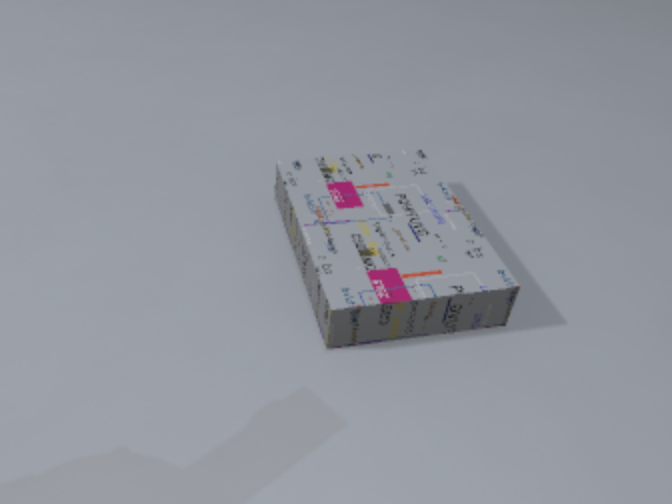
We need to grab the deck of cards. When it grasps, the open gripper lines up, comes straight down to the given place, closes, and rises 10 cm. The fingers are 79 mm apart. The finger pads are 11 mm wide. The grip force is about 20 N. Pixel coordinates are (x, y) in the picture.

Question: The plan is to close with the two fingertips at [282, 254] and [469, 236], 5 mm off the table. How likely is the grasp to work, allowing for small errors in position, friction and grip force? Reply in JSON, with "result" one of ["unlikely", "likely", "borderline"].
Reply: {"result": "likely"}
